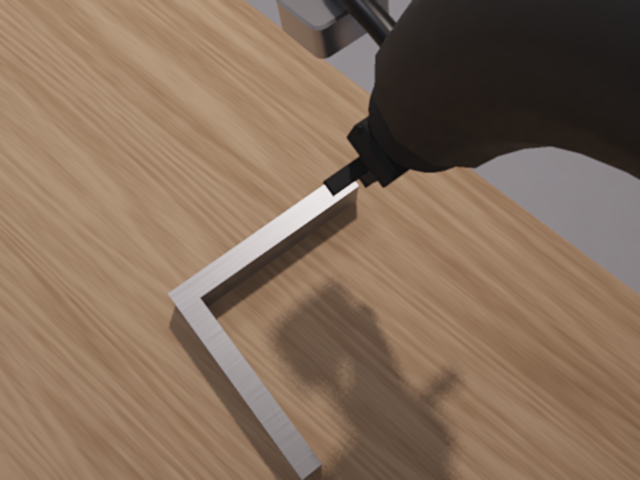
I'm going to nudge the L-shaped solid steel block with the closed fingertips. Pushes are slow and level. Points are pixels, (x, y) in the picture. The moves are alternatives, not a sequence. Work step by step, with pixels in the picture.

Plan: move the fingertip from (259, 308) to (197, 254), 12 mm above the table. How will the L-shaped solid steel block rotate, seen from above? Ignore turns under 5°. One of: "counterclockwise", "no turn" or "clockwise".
Center of mass: (259, 309)
Looking along the push, its line passes 1 mm right of the center of mass.
That leaves almost no lever to turn it.
Answer: no turn

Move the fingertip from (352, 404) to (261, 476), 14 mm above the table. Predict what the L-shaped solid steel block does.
Center of mass: (259, 309)
Looking along the push, its line passes 99 mm left of the center of mass.
Pushing on the left turns it clockwise.
Answer: It slides, and turns clockwise by about 20° (seen from above).
